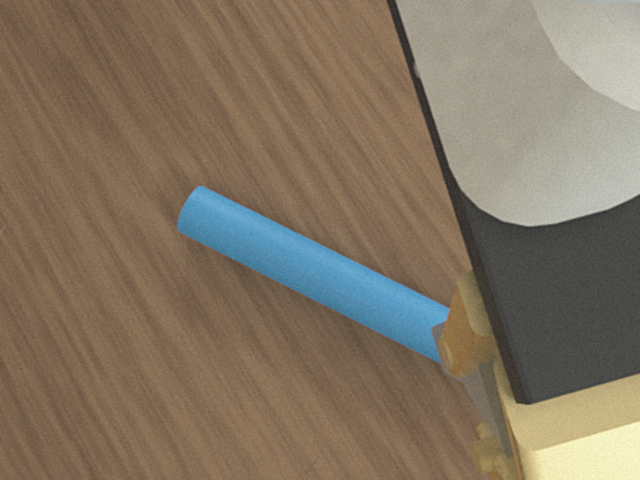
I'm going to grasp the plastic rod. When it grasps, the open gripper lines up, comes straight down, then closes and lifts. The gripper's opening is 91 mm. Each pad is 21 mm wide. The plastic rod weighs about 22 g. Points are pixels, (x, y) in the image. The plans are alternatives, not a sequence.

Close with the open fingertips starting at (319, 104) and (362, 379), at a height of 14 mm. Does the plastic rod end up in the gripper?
No.

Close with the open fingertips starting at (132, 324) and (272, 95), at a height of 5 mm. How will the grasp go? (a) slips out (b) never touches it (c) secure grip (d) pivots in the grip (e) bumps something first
c
